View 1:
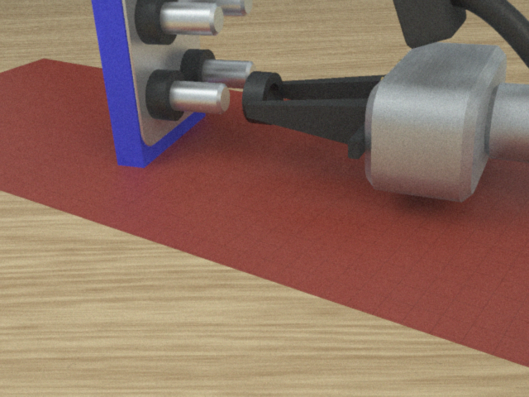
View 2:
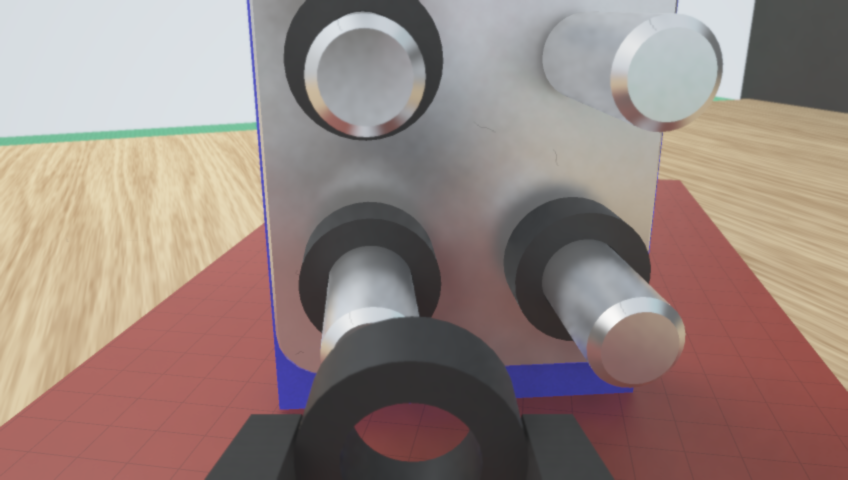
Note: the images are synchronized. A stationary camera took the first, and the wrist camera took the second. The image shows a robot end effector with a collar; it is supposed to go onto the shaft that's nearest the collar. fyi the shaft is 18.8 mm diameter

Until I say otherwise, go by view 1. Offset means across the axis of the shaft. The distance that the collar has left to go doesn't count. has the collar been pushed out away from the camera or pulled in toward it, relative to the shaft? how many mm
pushed out away from the camera, 5.3 mm
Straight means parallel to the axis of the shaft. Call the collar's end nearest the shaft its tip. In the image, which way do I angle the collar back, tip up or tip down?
Tip down
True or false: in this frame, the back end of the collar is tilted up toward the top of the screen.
False
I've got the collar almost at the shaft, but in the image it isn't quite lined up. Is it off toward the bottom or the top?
top
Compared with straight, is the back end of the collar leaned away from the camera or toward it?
Toward the camera
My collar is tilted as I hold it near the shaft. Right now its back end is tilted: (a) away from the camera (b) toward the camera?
b
